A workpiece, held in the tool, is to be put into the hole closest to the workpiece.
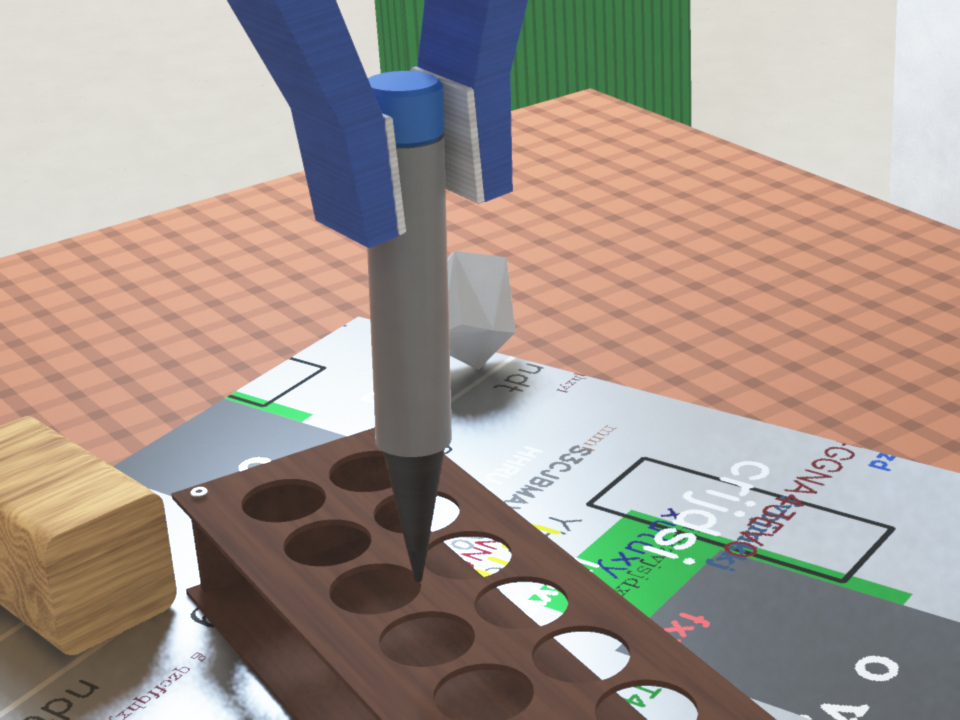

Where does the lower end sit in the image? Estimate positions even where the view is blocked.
[418, 580]

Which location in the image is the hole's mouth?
[426, 638]

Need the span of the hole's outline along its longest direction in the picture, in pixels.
96 px

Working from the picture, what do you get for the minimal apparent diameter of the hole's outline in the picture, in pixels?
55 px

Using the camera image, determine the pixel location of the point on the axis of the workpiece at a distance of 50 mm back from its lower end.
[411, 371]

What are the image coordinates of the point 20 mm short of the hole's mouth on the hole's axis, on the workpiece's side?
[420, 561]

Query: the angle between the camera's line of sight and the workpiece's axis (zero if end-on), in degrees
60°

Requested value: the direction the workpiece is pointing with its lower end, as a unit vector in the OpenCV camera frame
[0.02, 0.91, 0.40]

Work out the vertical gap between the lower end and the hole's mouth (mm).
14.6 mm

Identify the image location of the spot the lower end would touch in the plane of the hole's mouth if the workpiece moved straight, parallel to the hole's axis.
[423, 635]

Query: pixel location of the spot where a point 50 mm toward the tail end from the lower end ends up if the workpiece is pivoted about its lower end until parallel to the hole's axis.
[400, 376]

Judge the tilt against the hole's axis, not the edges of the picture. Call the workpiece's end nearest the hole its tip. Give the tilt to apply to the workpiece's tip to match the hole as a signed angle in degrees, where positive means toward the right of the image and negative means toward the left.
+3°

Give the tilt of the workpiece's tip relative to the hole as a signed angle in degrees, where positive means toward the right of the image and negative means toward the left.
-3°

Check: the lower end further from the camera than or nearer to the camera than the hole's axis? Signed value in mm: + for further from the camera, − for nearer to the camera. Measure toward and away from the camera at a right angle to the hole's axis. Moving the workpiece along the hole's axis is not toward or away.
1.2

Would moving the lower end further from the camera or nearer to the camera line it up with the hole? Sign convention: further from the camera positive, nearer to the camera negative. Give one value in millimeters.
-1.2

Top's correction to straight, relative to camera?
2° toward the camera.

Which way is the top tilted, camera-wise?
Away from the camera.
